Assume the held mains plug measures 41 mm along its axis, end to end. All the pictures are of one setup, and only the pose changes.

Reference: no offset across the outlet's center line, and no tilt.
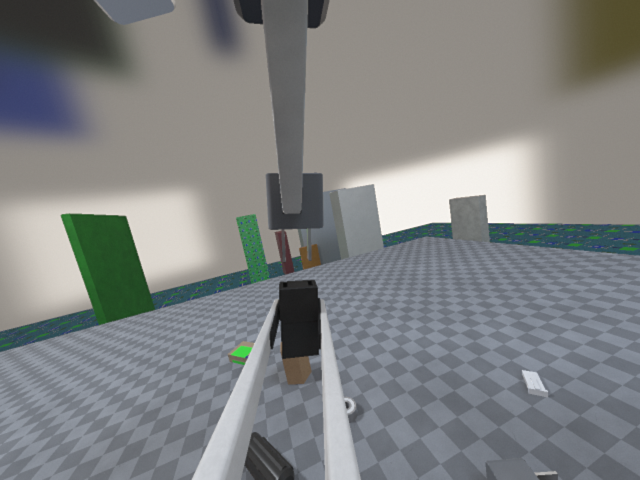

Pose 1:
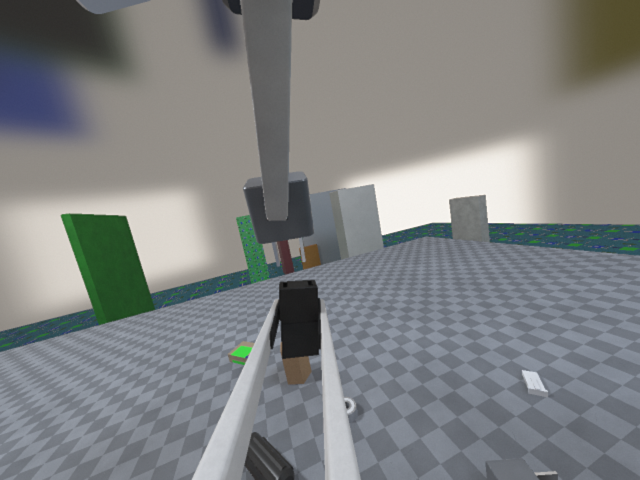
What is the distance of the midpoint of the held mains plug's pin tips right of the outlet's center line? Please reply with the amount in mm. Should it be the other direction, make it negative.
-2.9

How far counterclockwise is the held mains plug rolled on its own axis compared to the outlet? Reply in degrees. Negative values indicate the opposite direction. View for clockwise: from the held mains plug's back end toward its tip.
0

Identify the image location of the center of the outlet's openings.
(297, 283)

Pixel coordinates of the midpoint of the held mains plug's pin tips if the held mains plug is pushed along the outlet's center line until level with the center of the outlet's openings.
(292, 284)

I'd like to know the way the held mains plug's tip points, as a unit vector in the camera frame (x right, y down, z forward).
[0.11, 0.88, 0.46]

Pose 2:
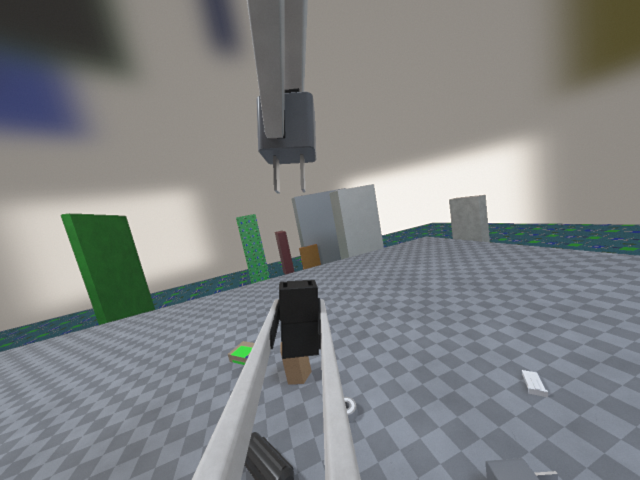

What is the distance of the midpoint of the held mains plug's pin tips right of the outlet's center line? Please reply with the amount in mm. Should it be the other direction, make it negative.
-2.1

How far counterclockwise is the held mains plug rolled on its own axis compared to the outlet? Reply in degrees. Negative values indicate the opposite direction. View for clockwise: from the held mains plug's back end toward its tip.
-11

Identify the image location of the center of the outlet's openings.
(297, 283)

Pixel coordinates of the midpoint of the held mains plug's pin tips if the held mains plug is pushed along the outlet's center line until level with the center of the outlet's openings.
(293, 284)

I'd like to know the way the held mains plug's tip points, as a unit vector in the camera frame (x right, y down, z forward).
[0.03, 1.00, -0.01]

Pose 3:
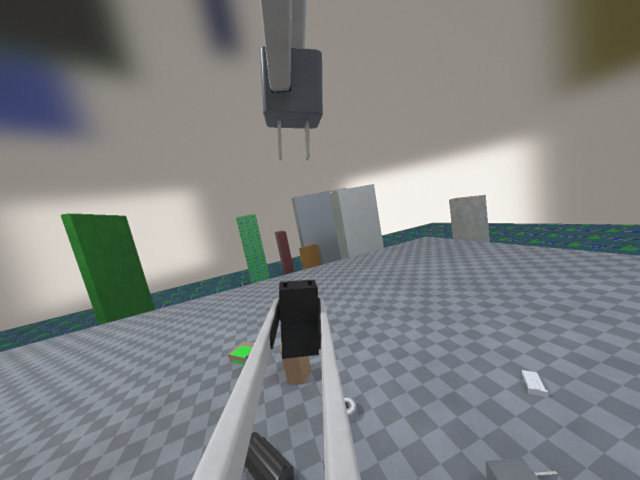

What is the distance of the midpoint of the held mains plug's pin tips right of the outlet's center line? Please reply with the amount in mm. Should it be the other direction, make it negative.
0.3

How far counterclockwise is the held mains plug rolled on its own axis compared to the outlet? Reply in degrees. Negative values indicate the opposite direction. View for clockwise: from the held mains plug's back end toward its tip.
0

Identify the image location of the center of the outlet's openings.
(297, 283)

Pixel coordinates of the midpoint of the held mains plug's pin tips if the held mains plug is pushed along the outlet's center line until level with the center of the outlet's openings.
(298, 283)

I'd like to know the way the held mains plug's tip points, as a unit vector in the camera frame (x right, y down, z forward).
[0.02, 0.99, 0.15]

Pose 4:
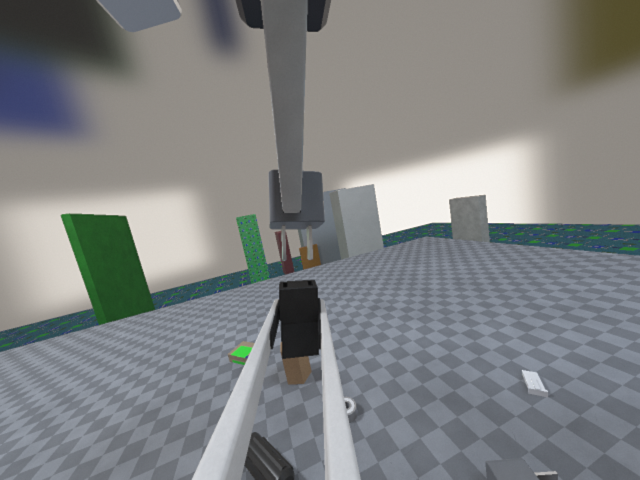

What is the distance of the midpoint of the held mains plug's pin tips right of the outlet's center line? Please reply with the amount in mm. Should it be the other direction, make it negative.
0.3

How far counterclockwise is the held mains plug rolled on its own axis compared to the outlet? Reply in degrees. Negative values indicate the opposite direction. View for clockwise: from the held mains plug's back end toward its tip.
5

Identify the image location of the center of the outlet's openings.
(297, 283)

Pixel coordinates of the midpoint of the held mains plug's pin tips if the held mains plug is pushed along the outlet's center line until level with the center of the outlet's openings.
(298, 287)

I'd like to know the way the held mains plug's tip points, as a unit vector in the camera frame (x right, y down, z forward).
[0.05, 0.99, -0.13]

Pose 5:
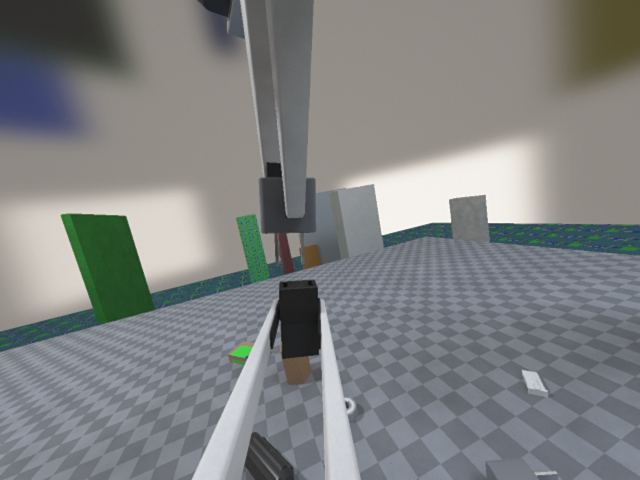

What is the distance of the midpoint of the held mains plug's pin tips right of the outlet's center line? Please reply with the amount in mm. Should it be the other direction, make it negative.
-3.4

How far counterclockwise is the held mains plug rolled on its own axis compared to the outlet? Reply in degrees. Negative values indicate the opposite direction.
-2

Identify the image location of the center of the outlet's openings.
(297, 283)

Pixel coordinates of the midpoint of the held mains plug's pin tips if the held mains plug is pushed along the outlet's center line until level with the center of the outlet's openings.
(291, 284)

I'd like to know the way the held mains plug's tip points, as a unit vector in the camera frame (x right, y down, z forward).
[0.01, 0.99, 0.14]

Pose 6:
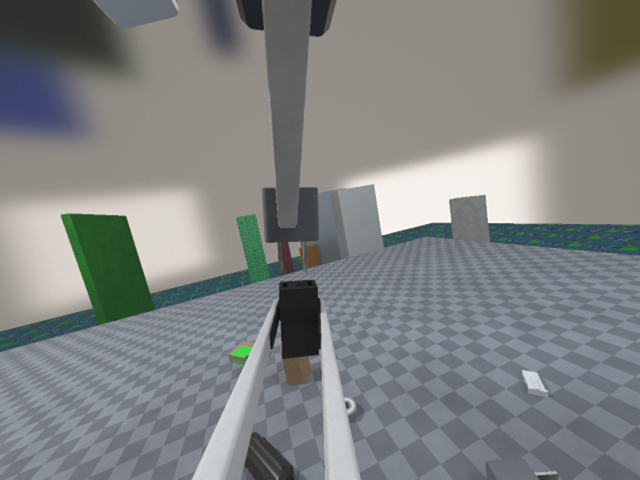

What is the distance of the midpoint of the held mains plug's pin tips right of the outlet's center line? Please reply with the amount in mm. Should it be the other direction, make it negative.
-2.2

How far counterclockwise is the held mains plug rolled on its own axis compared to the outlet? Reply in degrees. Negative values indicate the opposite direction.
0

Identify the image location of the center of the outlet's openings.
(297, 283)

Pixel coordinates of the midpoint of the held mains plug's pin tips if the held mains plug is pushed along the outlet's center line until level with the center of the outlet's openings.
(293, 283)

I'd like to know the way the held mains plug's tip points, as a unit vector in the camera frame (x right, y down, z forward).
[0.02, 0.99, 0.15]
